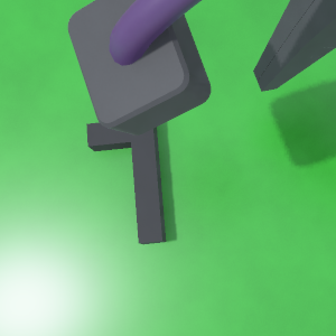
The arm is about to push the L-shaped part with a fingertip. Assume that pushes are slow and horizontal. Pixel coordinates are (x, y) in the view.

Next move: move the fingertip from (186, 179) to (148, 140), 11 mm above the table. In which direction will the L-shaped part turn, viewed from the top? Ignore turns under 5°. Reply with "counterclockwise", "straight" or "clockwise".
counterclockwise
